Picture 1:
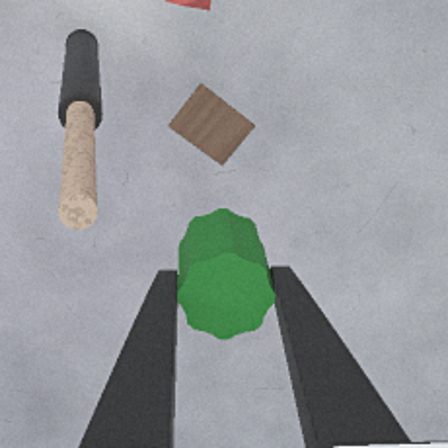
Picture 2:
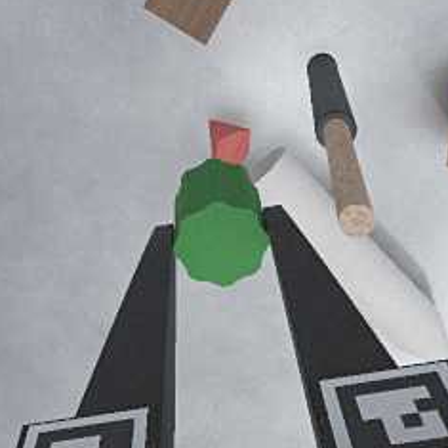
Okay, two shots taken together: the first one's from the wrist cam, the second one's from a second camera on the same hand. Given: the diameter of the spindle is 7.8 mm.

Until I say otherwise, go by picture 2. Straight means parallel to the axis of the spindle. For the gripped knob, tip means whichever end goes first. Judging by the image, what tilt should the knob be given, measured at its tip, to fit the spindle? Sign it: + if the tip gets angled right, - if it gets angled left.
8°

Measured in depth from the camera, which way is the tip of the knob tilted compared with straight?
Toward the camera

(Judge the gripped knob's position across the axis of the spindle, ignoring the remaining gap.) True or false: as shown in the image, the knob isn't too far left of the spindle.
False

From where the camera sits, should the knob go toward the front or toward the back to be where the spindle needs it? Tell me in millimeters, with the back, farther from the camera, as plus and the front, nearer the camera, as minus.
+6.4 mm

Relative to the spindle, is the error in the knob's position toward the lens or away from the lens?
Toward the lens

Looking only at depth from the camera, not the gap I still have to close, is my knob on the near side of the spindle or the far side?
It's on the near side.
